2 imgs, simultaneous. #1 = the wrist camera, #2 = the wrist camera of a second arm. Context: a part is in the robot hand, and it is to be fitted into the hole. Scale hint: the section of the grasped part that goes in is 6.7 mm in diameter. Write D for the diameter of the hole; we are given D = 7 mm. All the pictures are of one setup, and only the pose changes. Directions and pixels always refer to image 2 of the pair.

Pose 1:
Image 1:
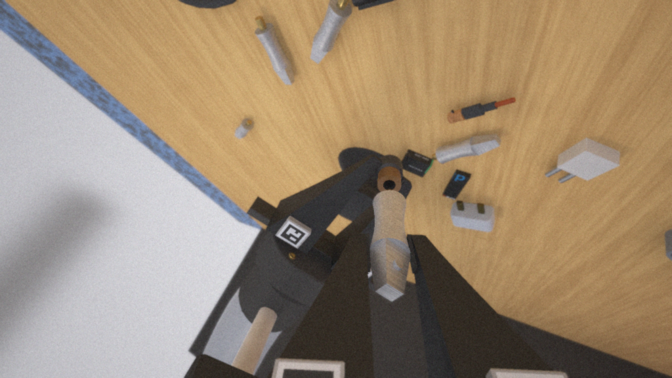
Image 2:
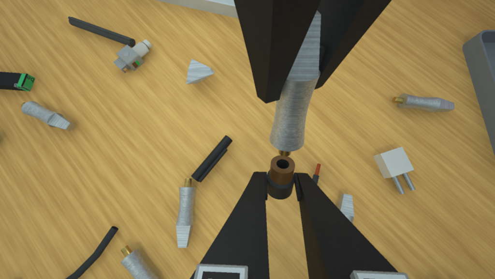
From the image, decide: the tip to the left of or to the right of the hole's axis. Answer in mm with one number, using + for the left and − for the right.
0
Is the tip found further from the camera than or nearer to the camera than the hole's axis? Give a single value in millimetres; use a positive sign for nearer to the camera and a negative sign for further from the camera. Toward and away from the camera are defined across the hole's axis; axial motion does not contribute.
0
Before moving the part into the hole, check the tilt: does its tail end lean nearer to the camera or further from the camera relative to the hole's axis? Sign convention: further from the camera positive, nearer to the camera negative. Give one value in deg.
0
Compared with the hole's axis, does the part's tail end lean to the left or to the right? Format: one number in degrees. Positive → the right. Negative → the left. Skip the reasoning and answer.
0
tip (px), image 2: x=284, y=152
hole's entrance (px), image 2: x=282, y=163
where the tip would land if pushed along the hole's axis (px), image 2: x=282, y=163

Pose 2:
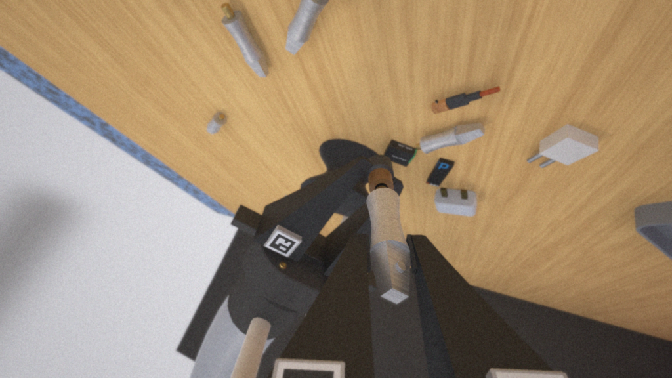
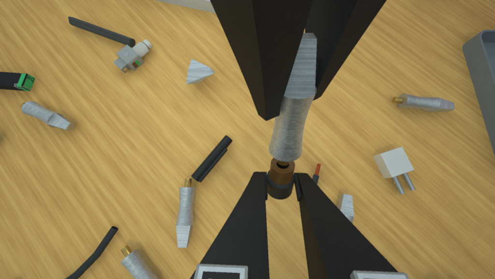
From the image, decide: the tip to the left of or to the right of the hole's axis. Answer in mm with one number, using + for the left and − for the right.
0
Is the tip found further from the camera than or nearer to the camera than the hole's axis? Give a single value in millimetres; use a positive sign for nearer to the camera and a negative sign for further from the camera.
0
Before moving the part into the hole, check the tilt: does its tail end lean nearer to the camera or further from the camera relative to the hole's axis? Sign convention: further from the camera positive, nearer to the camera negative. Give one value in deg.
0
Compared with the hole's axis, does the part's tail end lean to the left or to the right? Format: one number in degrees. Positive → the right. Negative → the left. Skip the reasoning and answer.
0
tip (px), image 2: x=283, y=161
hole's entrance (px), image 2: x=282, y=163
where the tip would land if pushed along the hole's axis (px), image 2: x=282, y=163

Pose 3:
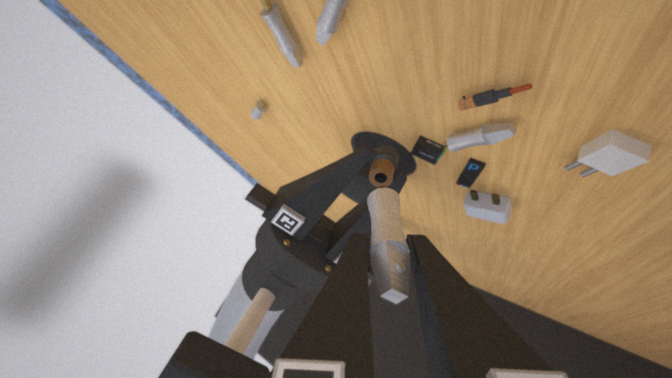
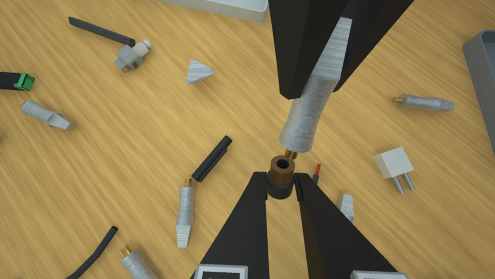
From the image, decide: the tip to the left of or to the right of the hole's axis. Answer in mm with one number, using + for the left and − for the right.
-3
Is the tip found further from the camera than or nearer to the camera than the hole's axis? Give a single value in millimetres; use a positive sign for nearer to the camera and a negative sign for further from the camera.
0
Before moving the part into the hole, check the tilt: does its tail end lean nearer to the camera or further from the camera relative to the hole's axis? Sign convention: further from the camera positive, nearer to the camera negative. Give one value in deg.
8
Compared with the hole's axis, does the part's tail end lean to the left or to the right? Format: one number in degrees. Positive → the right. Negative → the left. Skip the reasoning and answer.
7
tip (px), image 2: x=290, y=155
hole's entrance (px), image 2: x=282, y=163
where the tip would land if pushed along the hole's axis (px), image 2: x=288, y=165

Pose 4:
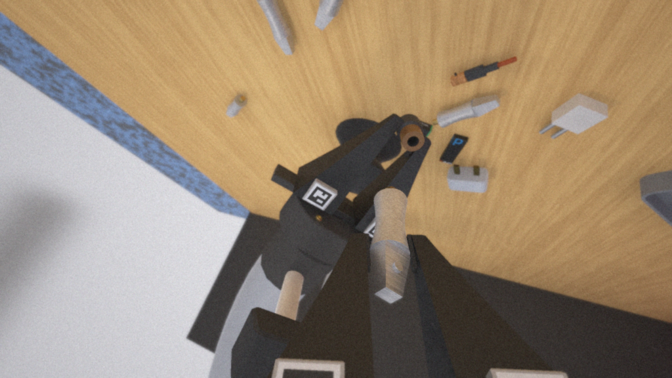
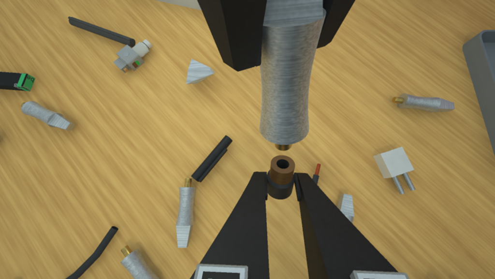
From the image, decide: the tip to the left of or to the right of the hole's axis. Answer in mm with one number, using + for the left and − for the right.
1
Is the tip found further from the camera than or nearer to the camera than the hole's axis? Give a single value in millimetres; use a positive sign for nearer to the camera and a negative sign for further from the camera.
20
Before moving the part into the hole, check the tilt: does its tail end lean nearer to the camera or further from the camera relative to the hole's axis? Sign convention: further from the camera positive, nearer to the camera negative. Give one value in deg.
-5
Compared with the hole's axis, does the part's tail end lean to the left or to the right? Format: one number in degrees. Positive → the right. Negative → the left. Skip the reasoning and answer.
-4
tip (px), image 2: x=283, y=144
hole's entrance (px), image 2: x=282, y=163
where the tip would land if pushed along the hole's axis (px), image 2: x=275, y=194
